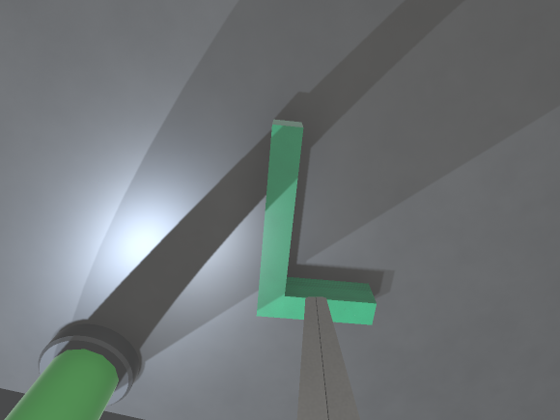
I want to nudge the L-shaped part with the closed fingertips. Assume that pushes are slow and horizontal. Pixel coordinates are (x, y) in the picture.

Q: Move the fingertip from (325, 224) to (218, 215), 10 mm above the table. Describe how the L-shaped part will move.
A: It slides, and turns counterclockwise by about 25° (seen from above).
